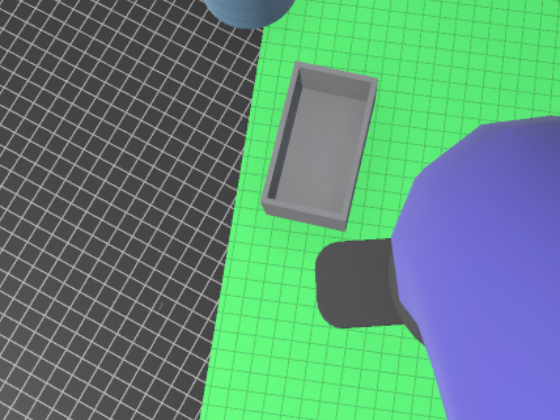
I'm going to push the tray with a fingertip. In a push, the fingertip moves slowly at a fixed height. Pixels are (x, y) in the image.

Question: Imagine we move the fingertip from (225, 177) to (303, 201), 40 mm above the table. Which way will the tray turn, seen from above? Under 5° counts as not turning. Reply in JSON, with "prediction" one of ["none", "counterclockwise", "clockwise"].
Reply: {"prediction": "counterclockwise"}
